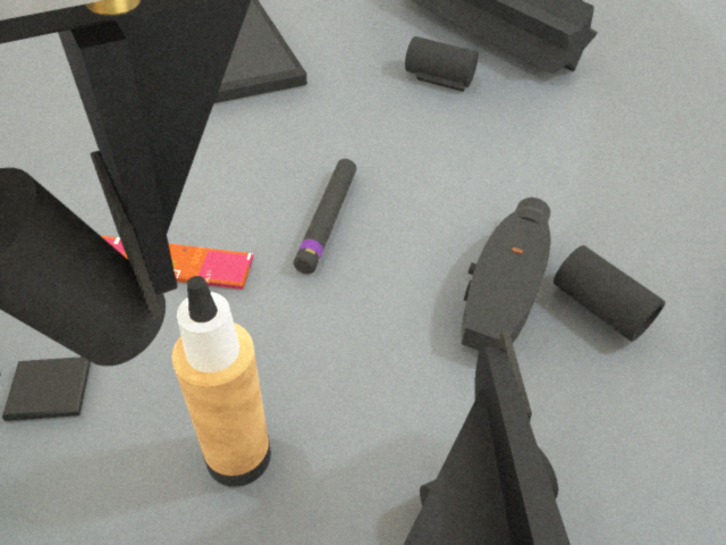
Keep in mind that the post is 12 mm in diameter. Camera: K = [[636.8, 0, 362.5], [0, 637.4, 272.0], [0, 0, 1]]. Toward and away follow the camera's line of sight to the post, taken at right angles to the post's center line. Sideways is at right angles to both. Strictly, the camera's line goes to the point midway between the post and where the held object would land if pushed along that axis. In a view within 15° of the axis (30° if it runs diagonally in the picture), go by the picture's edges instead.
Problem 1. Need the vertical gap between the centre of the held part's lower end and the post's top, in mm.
6.1
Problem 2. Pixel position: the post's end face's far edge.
[193, 276]
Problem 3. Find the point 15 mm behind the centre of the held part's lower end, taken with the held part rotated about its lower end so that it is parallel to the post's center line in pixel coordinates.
[99, 263]
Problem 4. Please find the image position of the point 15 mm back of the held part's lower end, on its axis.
[66, 280]
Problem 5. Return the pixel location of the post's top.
[196, 282]
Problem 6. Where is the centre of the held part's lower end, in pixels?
[122, 320]
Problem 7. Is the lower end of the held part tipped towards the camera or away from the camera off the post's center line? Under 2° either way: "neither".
away
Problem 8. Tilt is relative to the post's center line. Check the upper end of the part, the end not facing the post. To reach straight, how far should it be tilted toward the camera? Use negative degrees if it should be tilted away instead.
-3°
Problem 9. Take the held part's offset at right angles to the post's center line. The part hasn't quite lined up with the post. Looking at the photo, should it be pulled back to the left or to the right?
It should be pulled back to the right.
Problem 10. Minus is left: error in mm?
-14.6 mm
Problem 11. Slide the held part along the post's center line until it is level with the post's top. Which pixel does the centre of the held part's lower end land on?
[130, 340]
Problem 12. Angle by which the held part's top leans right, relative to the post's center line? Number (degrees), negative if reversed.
-21
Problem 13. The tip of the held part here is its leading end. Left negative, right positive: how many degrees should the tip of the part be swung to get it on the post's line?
-21°
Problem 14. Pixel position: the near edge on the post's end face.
[198, 288]
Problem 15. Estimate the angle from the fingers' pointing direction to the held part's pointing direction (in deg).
21
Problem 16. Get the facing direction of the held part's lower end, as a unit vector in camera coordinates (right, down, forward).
[0.28, 0.48, 0.83]
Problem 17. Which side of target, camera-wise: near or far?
Near.
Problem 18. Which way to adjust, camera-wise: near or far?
Far.
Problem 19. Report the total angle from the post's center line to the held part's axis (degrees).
21
